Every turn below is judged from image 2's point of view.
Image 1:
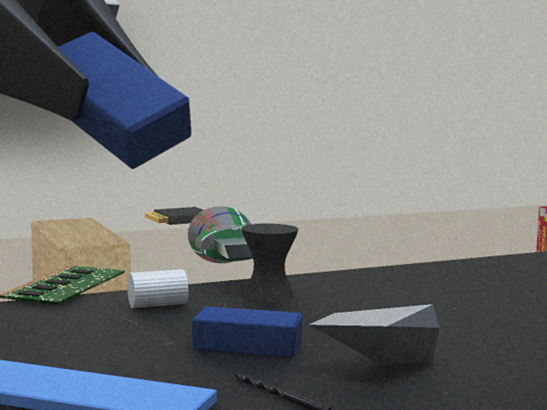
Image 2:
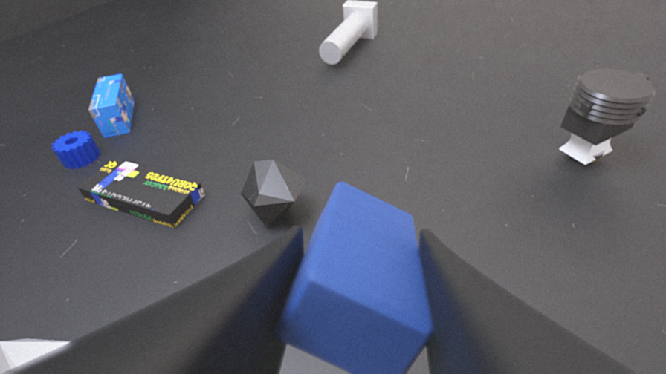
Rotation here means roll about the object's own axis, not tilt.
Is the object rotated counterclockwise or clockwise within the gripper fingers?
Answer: Clockwise

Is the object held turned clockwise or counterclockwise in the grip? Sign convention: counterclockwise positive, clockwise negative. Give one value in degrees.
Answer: -26
